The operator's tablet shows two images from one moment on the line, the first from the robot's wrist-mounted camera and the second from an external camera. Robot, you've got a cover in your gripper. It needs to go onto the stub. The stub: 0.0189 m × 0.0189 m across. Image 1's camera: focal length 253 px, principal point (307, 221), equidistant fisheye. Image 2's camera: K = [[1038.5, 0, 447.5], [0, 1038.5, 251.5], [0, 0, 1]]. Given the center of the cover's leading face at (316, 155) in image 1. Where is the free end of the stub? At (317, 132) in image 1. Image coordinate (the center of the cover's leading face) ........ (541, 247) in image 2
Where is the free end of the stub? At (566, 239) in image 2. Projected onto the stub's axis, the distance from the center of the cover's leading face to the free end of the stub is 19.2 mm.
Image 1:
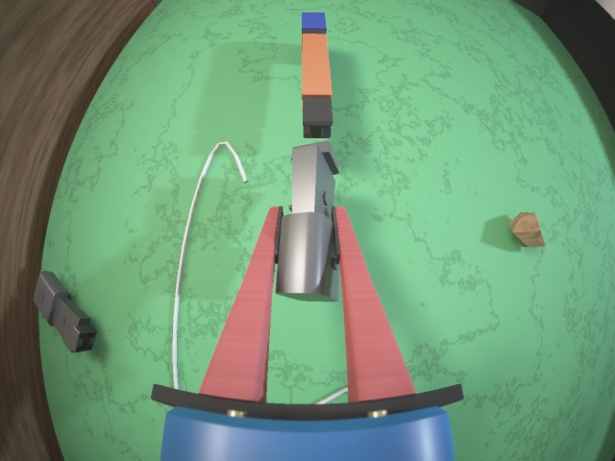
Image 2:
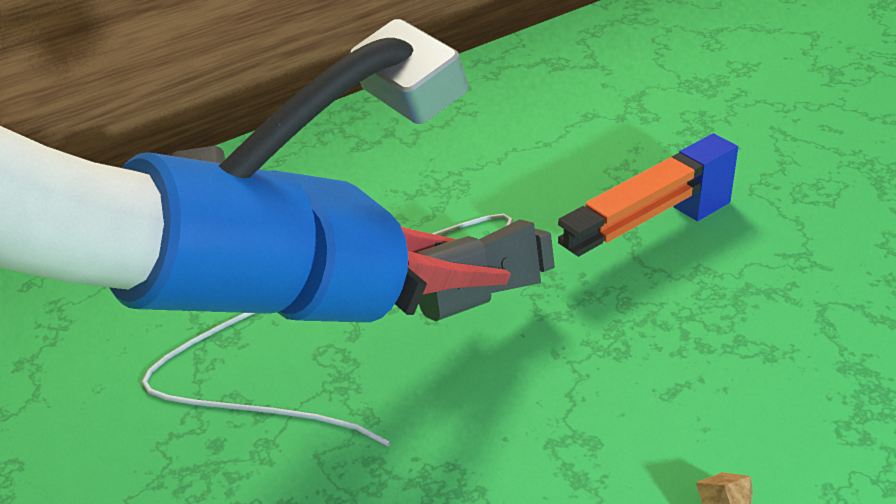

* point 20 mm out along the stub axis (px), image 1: (318, 158)
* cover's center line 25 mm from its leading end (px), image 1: (314, 190)
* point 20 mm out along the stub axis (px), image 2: (541, 252)
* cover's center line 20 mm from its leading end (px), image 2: (515, 256)
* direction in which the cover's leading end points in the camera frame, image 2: [0.83, -0.27, 0.49]
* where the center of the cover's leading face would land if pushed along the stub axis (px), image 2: (564, 234)
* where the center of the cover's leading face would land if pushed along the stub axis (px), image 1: (315, 129)

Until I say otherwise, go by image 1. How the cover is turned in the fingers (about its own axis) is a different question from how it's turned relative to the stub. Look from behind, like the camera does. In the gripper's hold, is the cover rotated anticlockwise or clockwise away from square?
It's rotated anticlockwise by 20 degrees.

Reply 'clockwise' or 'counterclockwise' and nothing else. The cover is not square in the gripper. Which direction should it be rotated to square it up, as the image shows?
clockwise

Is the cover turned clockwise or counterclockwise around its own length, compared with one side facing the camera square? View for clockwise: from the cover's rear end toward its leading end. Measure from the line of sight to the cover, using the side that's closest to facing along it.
counterclockwise

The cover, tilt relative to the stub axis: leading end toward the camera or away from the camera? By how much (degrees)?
8° away

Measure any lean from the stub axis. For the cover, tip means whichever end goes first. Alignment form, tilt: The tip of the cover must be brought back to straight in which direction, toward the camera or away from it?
The tip must be brought back 8° toward the camera.

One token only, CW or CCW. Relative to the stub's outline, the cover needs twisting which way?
CW

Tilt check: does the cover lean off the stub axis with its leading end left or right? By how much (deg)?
3° right

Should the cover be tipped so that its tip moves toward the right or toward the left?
Its tip should move toward the left.

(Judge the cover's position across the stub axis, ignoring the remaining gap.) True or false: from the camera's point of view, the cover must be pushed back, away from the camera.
True
